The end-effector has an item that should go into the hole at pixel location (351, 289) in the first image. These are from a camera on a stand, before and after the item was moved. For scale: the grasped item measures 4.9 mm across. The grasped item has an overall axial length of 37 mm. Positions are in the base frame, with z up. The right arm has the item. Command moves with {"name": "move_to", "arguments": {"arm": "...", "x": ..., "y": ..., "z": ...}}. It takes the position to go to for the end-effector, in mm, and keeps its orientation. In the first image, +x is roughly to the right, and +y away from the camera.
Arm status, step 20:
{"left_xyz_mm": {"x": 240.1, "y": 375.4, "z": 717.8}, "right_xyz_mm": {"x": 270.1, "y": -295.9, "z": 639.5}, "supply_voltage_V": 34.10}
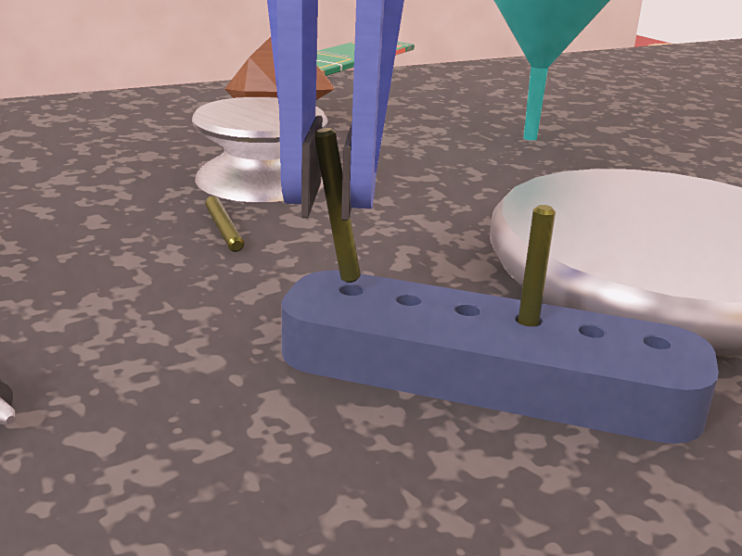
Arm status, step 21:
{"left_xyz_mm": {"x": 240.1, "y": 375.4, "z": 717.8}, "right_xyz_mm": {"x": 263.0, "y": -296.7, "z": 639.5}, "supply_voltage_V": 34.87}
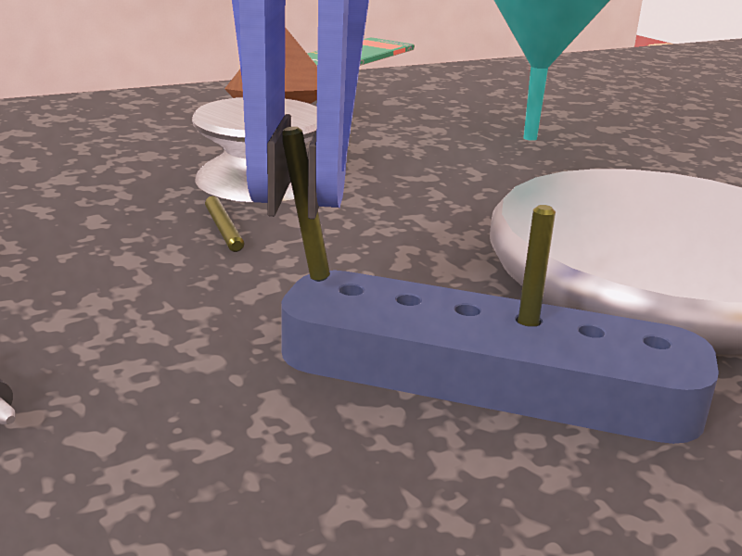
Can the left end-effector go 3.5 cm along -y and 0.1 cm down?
{"name": "move_to", "arguments": {"arm": "left", "x": 240.1, "y": 340.4, "z": 716.8}}
